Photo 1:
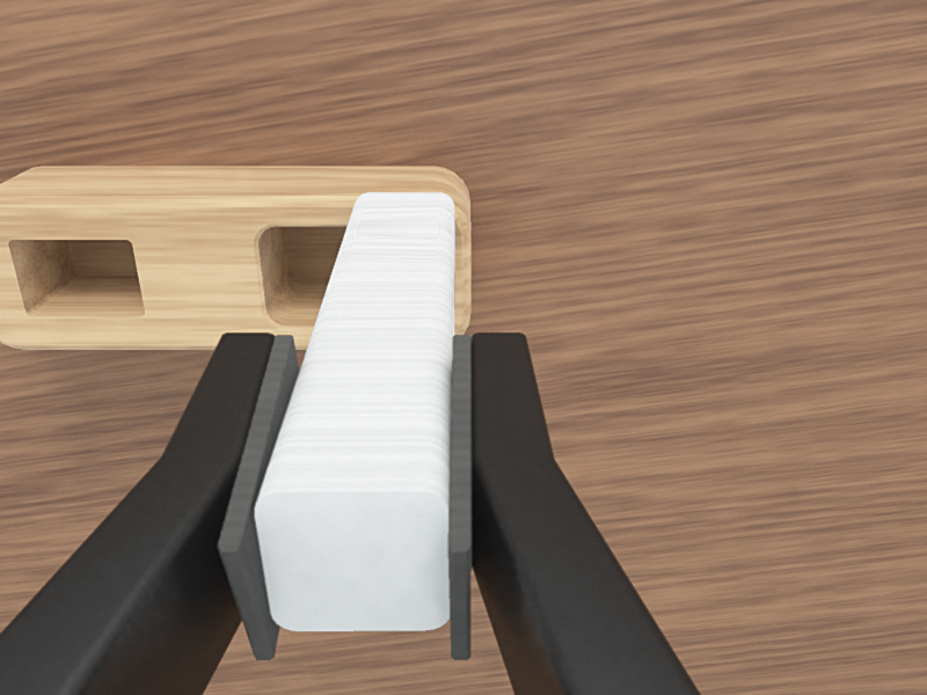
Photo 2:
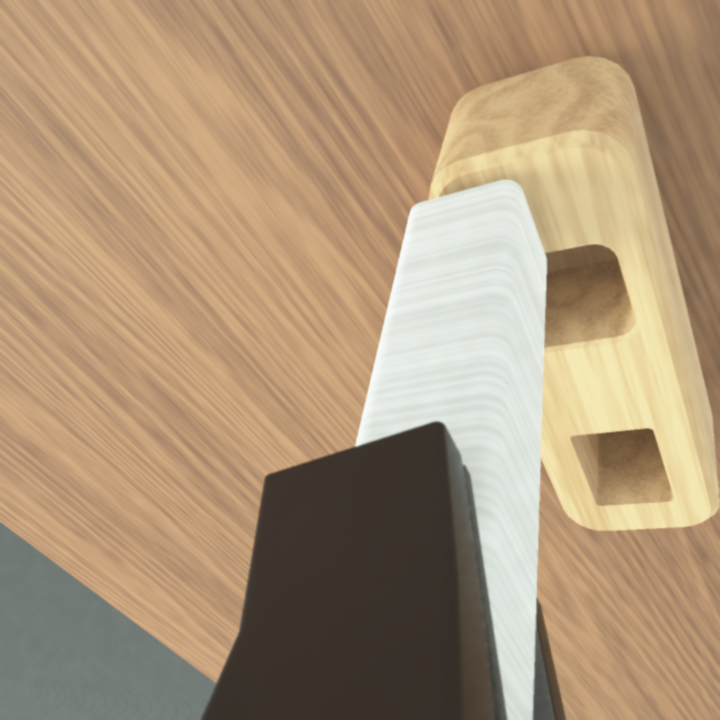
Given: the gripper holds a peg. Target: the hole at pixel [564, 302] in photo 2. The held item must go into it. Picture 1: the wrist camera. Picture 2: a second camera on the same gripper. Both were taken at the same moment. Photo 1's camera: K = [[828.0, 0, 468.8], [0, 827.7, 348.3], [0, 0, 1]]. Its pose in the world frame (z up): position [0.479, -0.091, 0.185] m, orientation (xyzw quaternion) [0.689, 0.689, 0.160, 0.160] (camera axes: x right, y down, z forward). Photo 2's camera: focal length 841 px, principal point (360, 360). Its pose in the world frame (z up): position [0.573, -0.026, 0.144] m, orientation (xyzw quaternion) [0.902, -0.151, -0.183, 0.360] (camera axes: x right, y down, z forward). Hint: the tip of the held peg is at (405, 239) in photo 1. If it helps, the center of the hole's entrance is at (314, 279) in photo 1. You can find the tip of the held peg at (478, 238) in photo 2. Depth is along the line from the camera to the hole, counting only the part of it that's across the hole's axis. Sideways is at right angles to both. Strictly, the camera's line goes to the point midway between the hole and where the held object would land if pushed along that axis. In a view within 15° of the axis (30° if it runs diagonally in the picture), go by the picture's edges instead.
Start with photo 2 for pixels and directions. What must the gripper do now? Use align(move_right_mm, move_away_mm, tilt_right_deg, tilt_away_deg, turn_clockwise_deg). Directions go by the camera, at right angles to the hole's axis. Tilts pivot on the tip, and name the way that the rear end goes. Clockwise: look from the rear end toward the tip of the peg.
align(16.0, 14.1, -3, 2, 0)
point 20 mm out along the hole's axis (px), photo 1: (296, 318)
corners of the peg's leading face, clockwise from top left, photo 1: (353, 192), (454, 192), (455, 283), (360, 284)
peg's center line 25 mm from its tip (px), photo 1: (397, 294)
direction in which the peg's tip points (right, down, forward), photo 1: [-0.01, -0.49, 0.87]
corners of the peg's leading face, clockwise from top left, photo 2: (405, 206), (517, 175), (550, 269), (444, 293)
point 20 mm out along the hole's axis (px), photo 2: (557, 382)
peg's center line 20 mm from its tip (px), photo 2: (468, 315)
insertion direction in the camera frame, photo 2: [0.22, -0.71, 0.67]
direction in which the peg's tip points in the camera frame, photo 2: [0.17, -0.69, 0.70]
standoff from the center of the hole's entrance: 2.6 mm
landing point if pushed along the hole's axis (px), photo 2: (480, 229)
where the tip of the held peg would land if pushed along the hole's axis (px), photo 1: (406, 235)
